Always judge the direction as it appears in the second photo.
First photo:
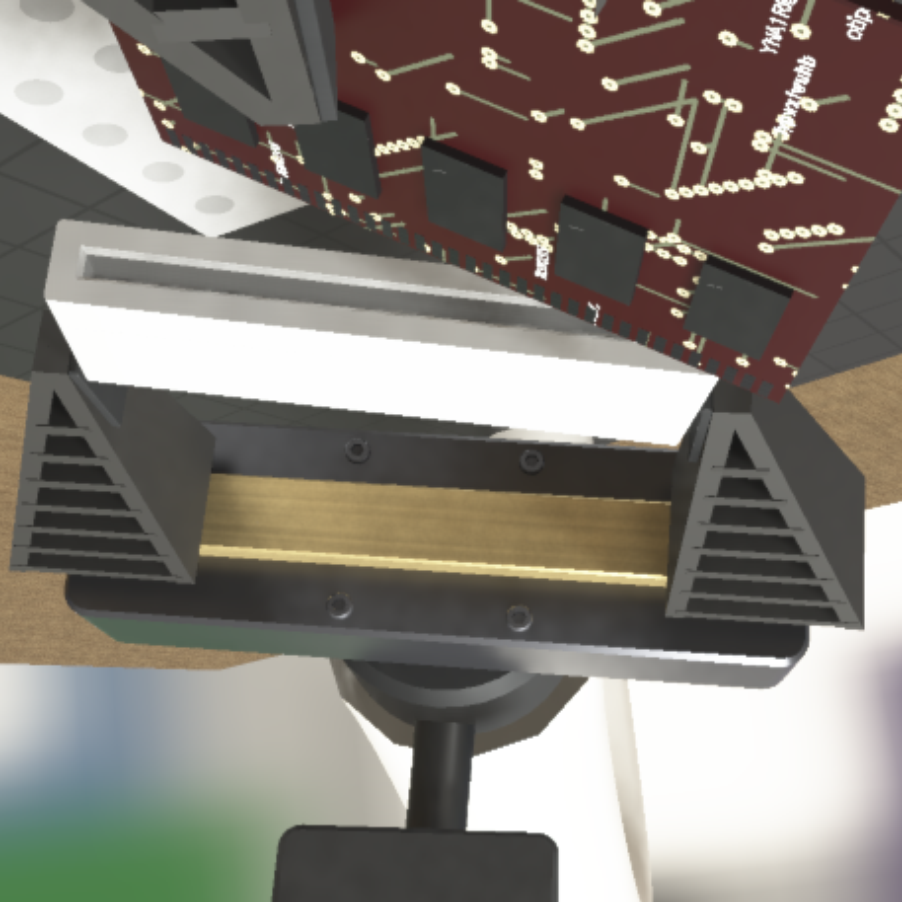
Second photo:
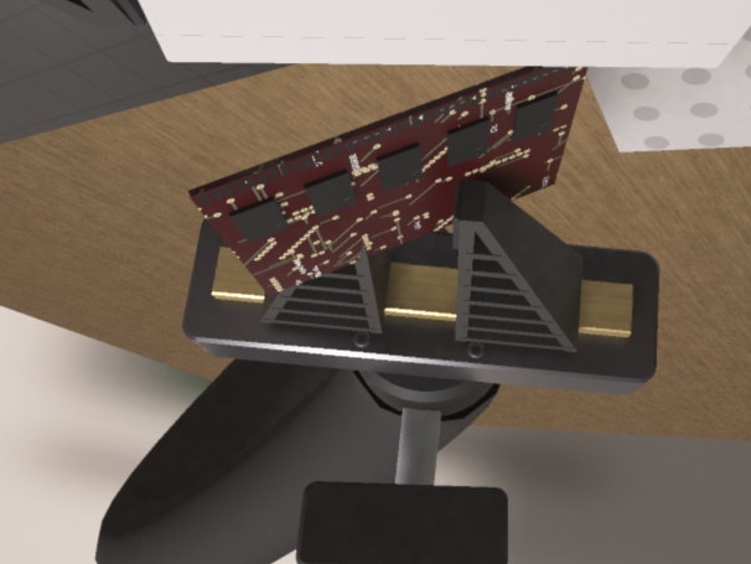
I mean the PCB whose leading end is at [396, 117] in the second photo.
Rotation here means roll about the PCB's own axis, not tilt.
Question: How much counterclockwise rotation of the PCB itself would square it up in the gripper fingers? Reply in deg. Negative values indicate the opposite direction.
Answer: -28
